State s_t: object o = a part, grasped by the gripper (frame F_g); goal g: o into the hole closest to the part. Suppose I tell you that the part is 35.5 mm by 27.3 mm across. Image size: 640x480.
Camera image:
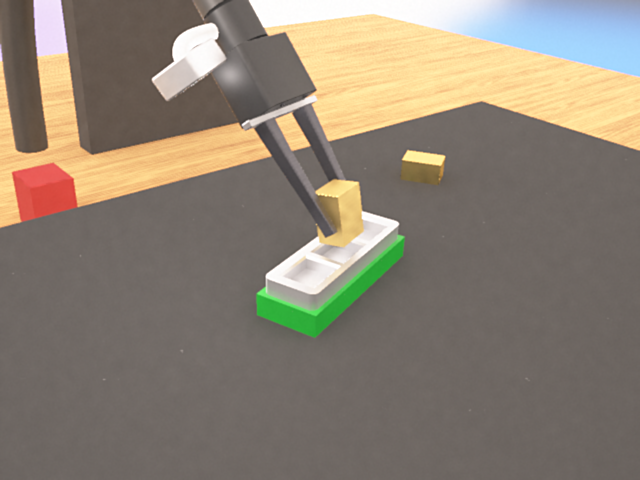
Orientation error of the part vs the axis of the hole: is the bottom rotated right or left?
Right
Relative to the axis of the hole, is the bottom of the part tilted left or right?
Right
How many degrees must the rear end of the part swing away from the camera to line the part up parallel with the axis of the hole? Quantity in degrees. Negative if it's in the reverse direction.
-2
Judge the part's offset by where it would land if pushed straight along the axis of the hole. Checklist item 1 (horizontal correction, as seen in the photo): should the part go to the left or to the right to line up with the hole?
Left
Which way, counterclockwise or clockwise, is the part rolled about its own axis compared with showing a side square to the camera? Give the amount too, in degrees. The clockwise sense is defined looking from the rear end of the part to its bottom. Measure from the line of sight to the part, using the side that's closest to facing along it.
Clockwise, 35°
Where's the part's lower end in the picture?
(341, 237)
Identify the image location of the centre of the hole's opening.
(338, 247)
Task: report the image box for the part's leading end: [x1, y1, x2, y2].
[319, 227, 364, 247]
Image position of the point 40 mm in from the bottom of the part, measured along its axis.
(337, 197)
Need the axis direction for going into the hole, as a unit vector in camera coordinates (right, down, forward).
[-0.04, 0.88, 0.47]
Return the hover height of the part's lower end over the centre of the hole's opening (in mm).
10.9 mm
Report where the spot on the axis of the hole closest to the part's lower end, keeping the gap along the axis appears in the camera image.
(339, 237)
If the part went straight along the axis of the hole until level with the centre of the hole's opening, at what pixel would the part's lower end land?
(341, 247)
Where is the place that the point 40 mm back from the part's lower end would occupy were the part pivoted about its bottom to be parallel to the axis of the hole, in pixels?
(344, 198)
